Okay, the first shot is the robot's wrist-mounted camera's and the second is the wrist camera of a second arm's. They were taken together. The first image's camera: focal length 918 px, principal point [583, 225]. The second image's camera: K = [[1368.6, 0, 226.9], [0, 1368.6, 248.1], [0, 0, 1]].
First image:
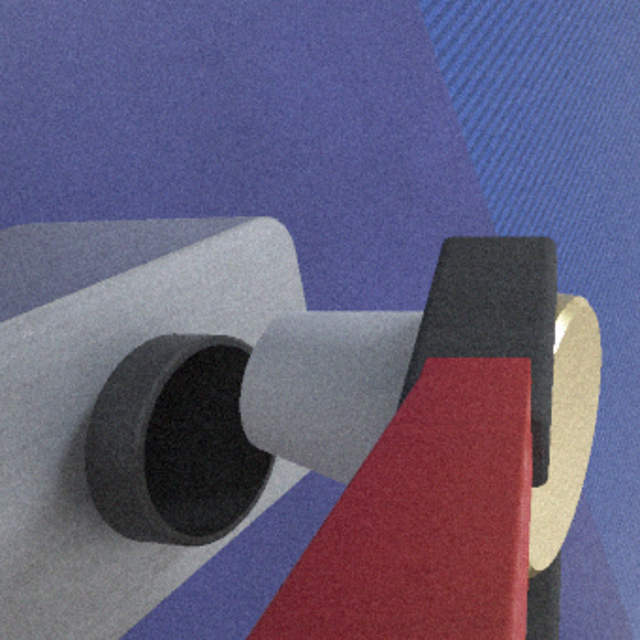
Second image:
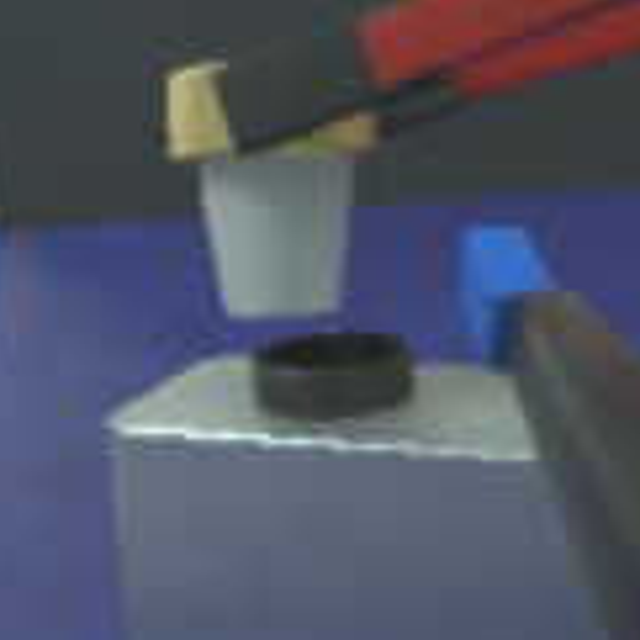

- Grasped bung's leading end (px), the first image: [282, 380]
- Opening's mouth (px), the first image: [216, 438]
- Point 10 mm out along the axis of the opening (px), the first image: [281, 442]
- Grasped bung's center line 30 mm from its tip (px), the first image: [499, 421]
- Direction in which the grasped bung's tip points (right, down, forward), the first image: [-0.96, -0.13, 0.24]
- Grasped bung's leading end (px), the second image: [282, 312]
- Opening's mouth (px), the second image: [330, 350]
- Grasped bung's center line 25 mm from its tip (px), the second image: [275, 156]
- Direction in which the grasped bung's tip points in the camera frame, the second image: [0.05, 1.00, 0.01]
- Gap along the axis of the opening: 8 mm
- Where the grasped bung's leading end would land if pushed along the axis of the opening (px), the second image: [286, 359]
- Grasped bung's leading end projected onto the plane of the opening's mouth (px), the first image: [233, 378]

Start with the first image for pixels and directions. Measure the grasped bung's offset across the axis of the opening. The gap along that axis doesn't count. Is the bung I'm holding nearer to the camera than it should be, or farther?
It's farther than it should be.

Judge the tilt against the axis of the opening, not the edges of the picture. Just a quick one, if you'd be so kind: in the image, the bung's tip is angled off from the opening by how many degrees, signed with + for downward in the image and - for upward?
-7°

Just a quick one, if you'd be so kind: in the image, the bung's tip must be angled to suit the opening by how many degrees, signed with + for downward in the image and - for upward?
+7°

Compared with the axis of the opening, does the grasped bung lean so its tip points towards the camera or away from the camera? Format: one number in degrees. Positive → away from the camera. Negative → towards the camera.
-7

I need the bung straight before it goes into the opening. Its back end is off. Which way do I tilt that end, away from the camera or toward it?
Toward the camera.

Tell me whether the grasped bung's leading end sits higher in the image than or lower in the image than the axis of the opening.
Higher
